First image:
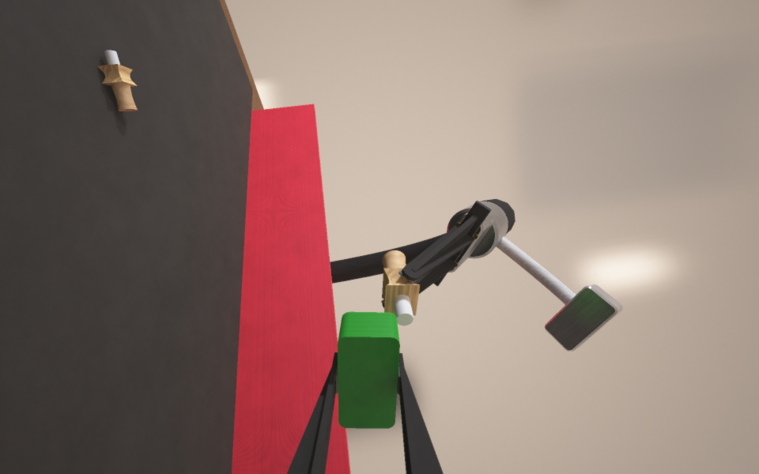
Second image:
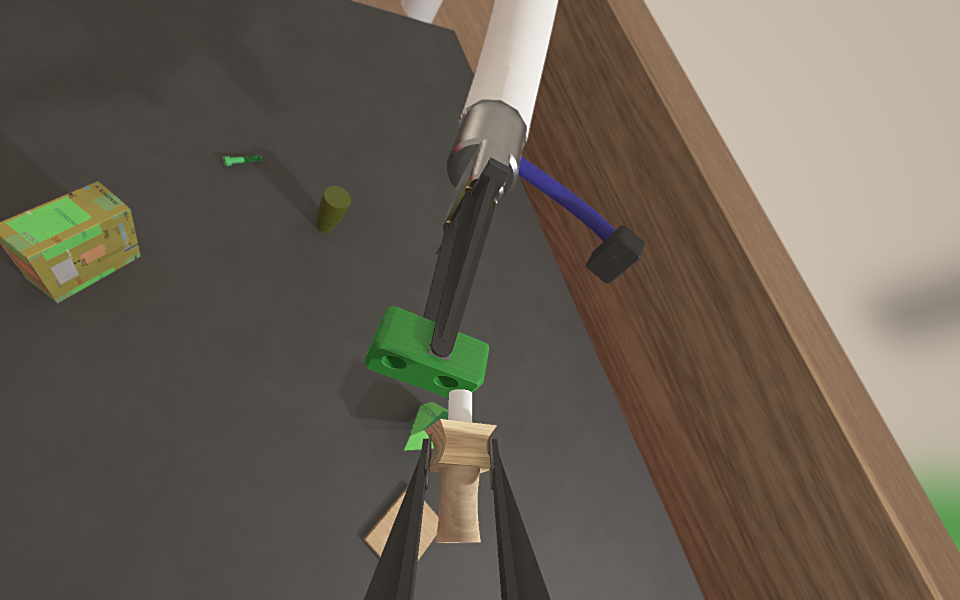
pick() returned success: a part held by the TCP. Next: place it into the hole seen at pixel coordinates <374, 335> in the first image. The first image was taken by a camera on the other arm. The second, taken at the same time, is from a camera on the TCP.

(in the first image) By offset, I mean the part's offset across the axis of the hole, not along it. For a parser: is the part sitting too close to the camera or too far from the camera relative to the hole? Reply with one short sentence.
It is too close to the camera.
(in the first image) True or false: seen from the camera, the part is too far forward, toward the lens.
True
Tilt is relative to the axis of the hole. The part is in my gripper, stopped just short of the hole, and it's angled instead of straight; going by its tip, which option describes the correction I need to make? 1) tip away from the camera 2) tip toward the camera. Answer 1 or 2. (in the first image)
2
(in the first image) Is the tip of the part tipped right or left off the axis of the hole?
Right
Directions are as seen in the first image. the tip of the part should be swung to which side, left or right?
left
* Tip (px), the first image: (404, 319)
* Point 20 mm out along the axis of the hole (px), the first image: (374, 315)
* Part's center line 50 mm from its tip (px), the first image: (395, 266)
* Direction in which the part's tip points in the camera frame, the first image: [0.07, 0.53, -0.84]
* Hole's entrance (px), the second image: (446, 382)
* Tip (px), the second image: (460, 392)
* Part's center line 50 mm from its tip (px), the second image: (458, 519)
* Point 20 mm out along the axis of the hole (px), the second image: (436, 420)
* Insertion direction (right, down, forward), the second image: [0.16, -0.76, 0.63]
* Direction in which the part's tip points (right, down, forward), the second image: [-0.01, -0.86, 0.52]
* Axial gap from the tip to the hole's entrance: 11.5 mm
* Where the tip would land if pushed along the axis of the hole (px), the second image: (465, 370)
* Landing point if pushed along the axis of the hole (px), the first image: (406, 332)
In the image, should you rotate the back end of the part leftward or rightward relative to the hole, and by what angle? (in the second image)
Leftward, 11°
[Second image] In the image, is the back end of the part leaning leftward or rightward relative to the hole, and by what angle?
Rightward, 11°
